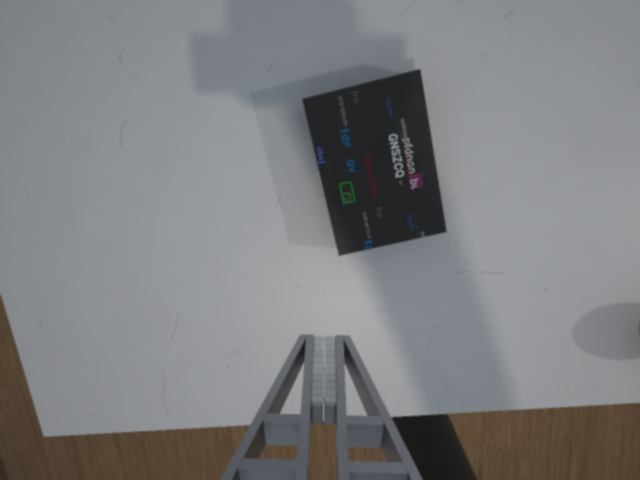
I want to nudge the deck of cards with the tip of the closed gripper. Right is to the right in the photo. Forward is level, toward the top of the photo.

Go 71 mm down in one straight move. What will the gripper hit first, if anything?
Nothing
